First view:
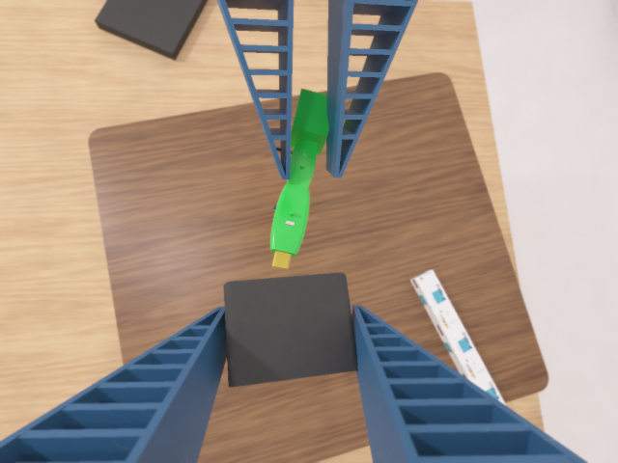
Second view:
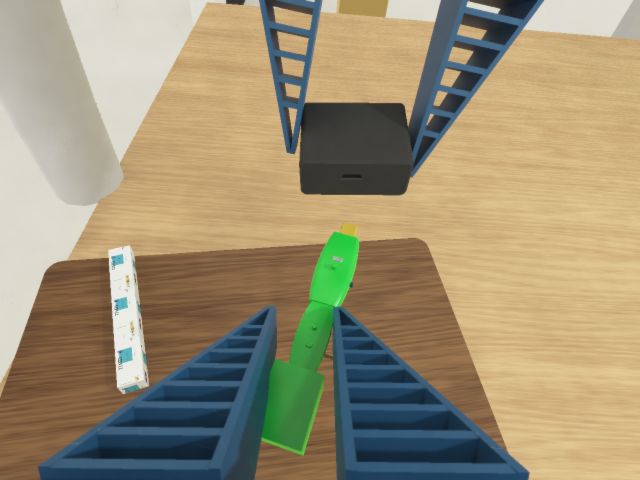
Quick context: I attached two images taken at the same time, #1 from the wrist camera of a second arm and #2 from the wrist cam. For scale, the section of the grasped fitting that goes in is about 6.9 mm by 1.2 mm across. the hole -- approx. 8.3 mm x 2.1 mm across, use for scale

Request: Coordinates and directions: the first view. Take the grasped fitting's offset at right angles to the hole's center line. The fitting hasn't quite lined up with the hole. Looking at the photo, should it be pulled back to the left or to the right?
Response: It should be pulled back to the right.
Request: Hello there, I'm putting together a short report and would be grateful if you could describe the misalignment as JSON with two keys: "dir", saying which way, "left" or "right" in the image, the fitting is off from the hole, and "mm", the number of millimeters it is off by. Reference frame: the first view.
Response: {"dir": "left", "mm": 2.7}
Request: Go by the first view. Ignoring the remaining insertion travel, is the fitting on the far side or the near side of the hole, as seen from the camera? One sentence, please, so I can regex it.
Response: It is on the far side.
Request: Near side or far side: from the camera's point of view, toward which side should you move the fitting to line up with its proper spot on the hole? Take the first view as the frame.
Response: Near side
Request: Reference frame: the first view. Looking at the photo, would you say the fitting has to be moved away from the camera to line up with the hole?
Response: No
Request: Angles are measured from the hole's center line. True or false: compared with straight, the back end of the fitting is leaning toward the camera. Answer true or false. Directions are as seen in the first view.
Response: false
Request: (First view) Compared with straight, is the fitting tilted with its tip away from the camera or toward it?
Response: It's tilted with its tip toward the camera.
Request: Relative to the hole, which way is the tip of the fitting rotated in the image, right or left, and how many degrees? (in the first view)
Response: Left, 17 degrees
